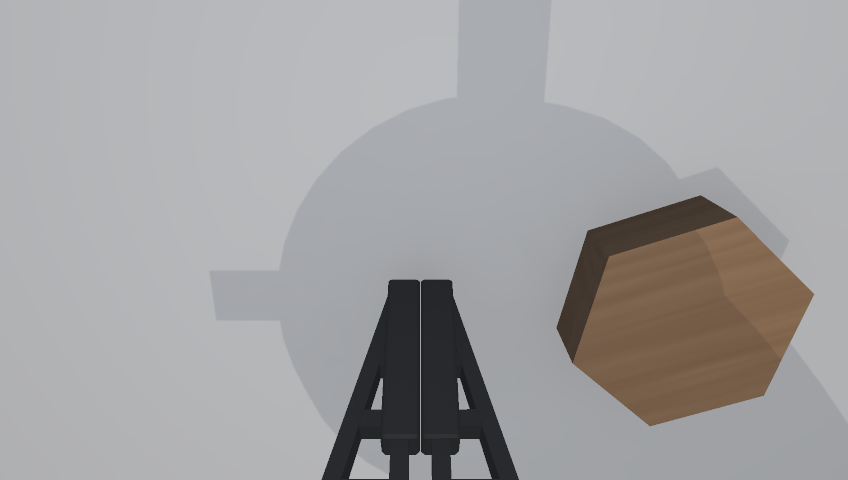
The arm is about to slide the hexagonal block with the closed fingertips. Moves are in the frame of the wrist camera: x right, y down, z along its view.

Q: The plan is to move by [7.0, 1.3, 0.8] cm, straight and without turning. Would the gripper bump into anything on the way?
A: Yes.

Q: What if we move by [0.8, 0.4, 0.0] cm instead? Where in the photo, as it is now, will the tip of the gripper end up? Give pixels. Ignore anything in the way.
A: [455, 309]

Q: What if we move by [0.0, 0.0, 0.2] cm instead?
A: [420, 288]
